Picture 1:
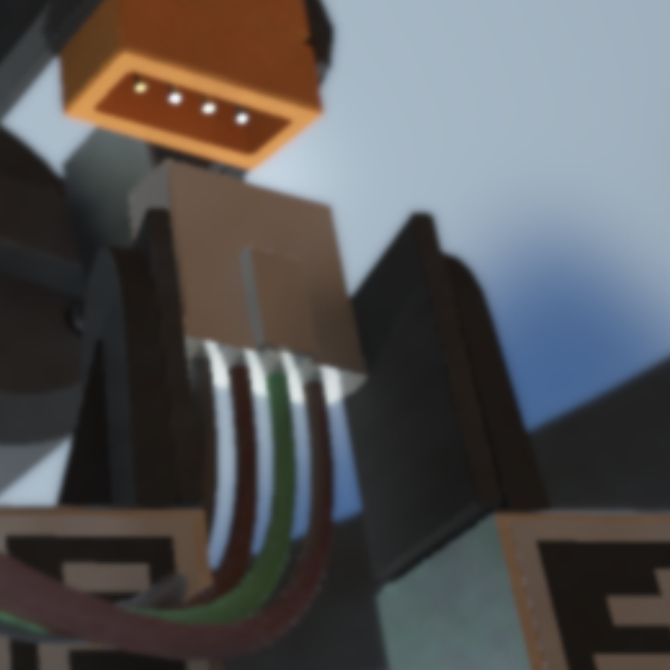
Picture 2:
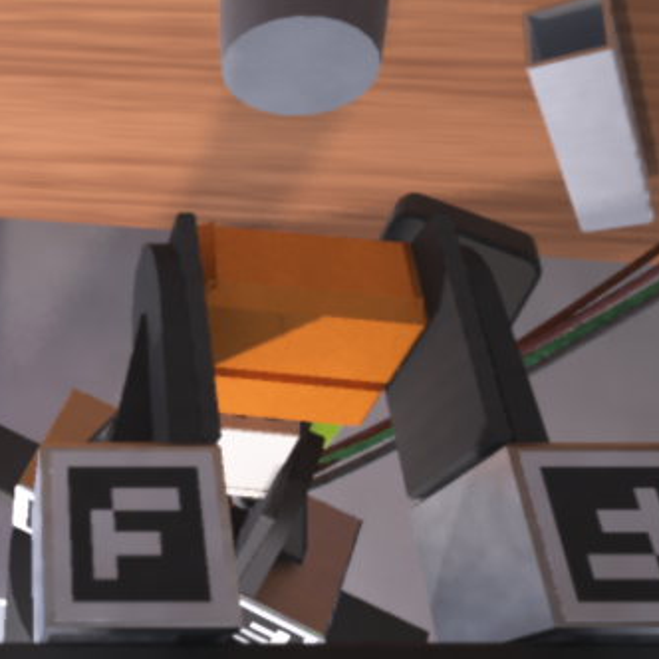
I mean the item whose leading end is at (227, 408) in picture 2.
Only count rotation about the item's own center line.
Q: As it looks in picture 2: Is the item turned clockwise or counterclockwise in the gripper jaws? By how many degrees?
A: counterclockwise, 22.5°
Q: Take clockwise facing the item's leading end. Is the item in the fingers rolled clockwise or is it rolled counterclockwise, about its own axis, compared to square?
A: counterclockwise
